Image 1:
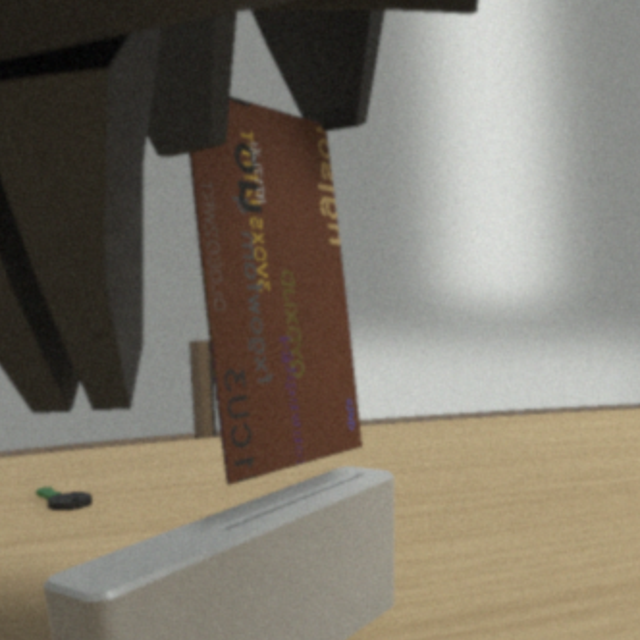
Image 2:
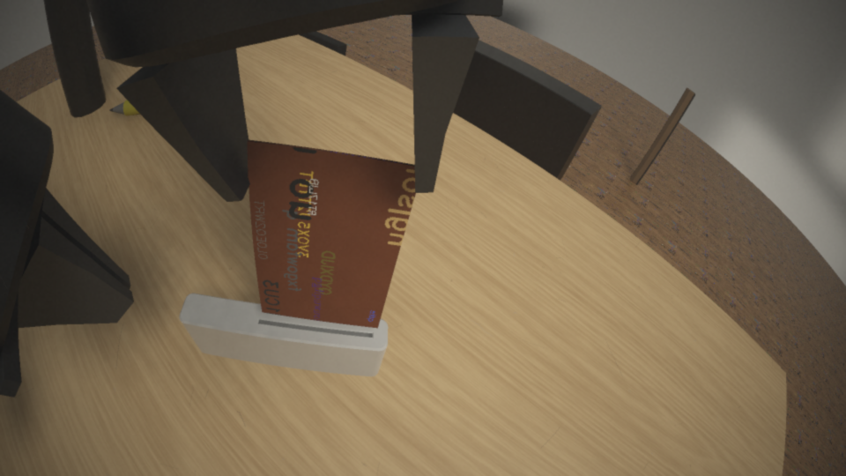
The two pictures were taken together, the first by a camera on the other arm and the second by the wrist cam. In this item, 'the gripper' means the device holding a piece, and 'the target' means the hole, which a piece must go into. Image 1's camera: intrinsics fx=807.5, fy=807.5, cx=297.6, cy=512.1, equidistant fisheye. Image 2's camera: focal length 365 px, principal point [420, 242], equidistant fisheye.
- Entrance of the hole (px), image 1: [299, 497]
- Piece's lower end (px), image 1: [302, 463]
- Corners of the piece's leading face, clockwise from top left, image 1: [230, 484], [356, 447], [359, 447], [234, 484]
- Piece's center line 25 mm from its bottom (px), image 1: [290, 357]
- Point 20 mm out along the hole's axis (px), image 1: [296, 412]
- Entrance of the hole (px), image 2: [314, 328]
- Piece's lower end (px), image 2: [319, 320]
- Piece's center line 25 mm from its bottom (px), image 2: [321, 285]
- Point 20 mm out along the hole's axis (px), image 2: [313, 307]
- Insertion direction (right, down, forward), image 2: [-0.21, 0.65, 0.73]
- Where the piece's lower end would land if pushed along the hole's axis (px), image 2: [319, 327]
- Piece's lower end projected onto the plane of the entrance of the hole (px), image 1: [303, 495]
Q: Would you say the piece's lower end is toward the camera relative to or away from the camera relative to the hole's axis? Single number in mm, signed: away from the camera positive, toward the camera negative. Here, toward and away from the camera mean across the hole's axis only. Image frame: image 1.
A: 2
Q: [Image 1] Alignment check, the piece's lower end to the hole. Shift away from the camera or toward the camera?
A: Toward
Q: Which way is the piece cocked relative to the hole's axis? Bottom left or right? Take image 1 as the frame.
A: Right
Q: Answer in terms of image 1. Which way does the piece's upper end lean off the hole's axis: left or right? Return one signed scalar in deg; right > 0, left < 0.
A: -4
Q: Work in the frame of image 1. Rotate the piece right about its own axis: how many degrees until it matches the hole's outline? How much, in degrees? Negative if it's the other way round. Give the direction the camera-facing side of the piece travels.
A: 0
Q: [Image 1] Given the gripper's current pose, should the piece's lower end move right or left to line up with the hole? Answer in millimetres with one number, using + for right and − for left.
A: -1
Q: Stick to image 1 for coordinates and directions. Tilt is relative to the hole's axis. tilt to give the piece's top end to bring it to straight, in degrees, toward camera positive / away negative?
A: +5°
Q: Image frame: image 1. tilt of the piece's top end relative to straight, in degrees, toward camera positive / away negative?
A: -5°
